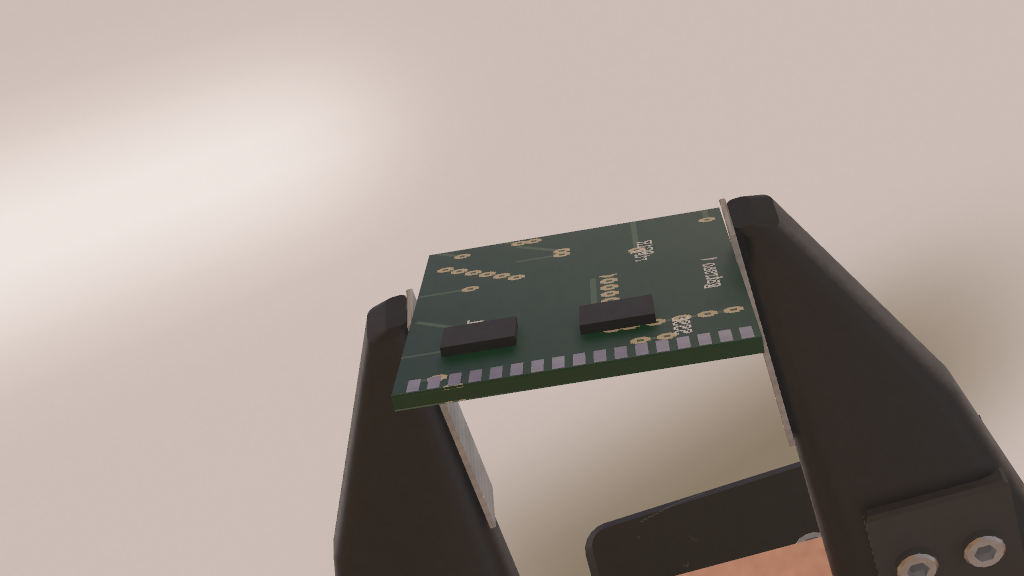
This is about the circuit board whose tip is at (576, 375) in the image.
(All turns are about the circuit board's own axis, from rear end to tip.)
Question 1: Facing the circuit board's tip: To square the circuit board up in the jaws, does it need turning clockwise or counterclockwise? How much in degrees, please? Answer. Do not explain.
7° counterclockwise
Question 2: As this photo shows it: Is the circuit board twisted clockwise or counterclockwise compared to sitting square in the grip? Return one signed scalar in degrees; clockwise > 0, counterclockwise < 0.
+7
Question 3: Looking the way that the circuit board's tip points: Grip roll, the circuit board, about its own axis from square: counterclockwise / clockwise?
Counterclockwise
